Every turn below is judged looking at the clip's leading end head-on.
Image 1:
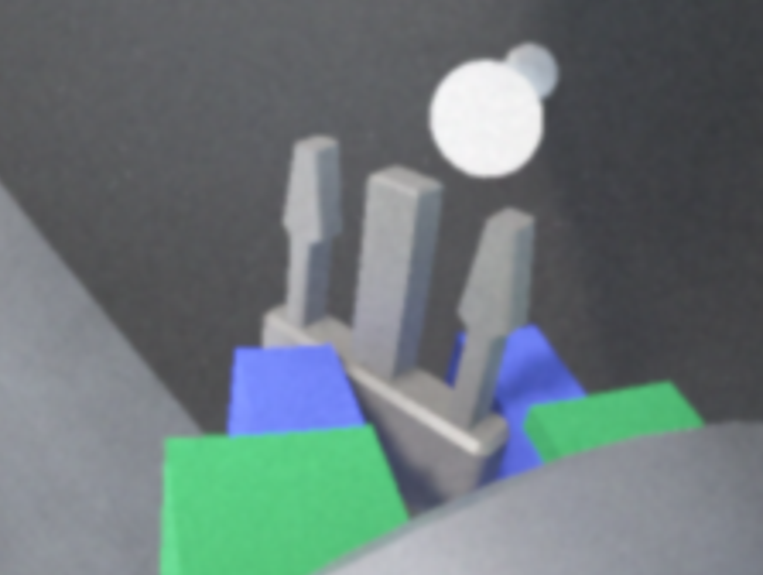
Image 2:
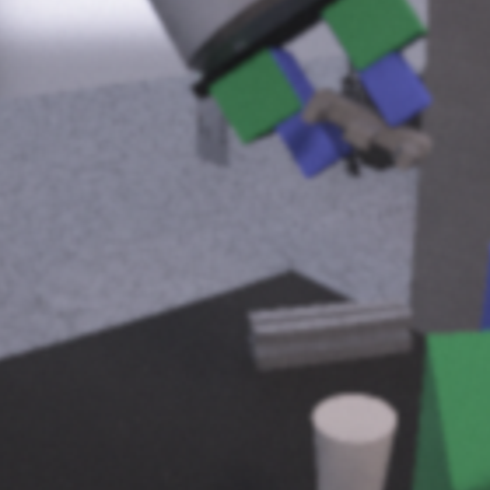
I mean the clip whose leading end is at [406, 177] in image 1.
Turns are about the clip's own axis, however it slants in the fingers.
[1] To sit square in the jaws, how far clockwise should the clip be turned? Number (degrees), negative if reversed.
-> 31
